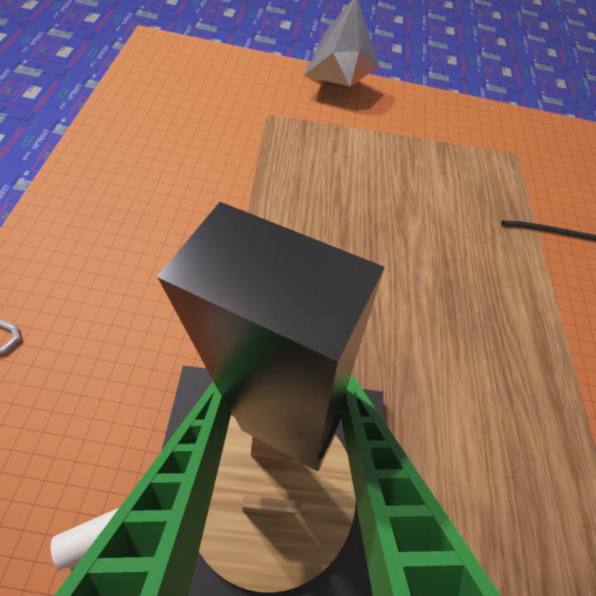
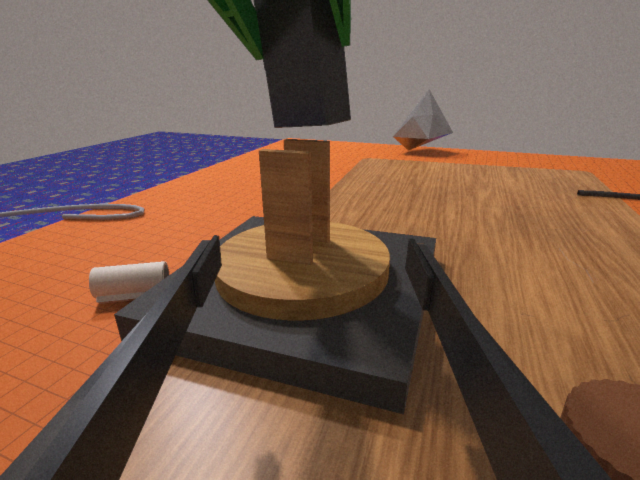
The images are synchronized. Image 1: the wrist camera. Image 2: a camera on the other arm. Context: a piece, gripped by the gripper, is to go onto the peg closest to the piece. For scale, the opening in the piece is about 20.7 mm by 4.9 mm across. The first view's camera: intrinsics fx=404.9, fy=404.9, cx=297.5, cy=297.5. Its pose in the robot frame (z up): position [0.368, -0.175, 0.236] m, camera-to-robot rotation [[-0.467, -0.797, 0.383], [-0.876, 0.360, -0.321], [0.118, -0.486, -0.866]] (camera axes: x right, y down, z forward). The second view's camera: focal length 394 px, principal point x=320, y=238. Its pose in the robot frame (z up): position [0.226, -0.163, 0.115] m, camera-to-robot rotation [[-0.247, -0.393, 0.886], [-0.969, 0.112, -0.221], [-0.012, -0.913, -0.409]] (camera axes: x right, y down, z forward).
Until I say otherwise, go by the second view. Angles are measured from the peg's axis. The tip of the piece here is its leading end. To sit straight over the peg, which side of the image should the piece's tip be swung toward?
Left
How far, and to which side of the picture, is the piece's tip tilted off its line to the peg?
6° to the right
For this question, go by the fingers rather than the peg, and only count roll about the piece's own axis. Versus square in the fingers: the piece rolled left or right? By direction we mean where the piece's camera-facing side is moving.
left
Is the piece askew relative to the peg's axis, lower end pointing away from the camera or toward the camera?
toward
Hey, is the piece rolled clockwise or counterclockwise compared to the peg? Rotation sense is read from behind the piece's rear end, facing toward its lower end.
clockwise
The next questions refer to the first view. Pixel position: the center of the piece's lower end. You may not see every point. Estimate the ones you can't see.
x=287, y=430
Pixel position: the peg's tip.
x=279, y=434
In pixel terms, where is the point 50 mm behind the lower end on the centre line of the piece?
x=282, y=381
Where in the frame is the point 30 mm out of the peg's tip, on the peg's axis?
x=288, y=415
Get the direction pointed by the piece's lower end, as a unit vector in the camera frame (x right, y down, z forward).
[0.00, 0.51, 0.86]
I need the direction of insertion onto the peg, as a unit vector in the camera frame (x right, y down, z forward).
[-0.12, 0.49, 0.87]
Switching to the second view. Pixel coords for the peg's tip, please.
x=306, y=140
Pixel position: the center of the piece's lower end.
x=311, y=124
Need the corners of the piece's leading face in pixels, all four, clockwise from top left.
x=273, y=128, x=297, y=123, x=352, y=119, x=328, y=125
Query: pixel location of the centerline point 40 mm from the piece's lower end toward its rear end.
x=297, y=12
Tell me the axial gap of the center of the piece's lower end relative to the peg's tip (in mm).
6.5 mm
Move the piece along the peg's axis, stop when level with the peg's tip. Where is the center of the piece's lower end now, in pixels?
x=311, y=140
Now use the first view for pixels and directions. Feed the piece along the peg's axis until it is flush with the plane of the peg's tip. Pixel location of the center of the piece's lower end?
x=286, y=434
